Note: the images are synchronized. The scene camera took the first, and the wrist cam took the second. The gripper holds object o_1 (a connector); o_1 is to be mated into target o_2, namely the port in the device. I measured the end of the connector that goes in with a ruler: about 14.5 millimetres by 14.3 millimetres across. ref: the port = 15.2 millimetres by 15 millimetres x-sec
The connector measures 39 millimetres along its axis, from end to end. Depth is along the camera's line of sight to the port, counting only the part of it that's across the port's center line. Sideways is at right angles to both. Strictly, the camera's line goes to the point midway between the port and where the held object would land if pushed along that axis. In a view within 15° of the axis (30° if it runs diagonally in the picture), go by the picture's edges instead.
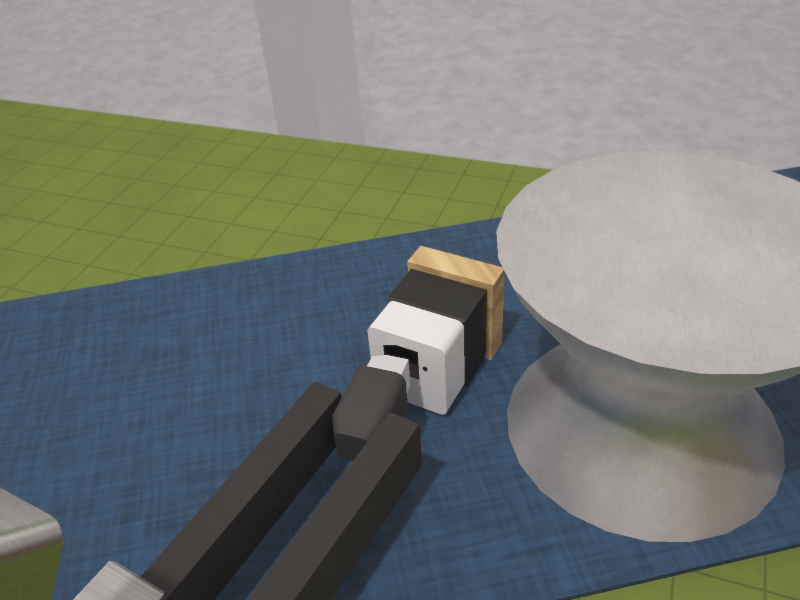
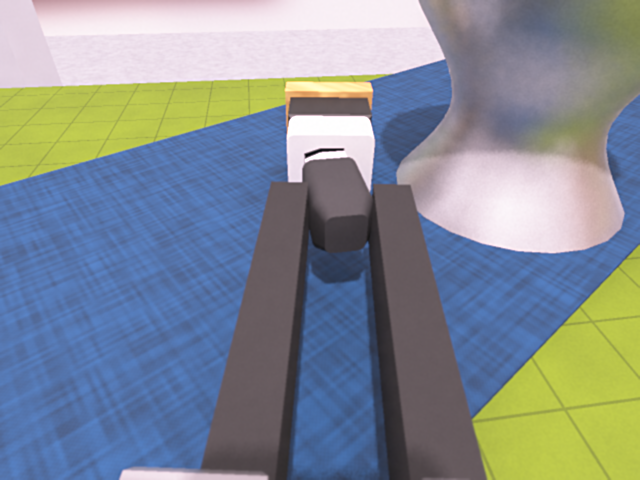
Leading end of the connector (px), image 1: (391, 368)
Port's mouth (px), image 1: (401, 360)
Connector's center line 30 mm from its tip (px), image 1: (362, 428)
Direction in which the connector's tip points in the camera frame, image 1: [0.33, -0.64, 0.70]
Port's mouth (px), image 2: (323, 165)
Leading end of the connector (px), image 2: (324, 169)
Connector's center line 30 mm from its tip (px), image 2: (340, 216)
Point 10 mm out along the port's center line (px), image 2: (324, 178)
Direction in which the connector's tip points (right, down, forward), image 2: [-0.16, -0.63, 0.76]
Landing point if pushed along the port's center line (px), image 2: (324, 160)
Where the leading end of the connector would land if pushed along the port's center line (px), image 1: (400, 355)
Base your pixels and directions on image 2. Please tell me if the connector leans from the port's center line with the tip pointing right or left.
Left
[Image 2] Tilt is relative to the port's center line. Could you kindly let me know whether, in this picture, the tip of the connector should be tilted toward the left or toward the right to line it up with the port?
The tip should be tilted toward the right.
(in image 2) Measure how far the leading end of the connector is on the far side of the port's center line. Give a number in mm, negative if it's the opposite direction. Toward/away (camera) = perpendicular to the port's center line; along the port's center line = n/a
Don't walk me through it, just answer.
-2
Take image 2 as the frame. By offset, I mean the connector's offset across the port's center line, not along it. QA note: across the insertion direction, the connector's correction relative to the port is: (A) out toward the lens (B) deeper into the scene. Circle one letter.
B
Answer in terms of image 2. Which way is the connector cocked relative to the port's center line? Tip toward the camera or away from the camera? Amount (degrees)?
Toward, 1 degree
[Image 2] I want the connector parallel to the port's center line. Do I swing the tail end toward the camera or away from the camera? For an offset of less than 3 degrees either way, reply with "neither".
neither
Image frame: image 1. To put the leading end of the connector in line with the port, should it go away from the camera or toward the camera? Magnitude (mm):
Away, 2 mm
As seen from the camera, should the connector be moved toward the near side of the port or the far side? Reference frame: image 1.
far
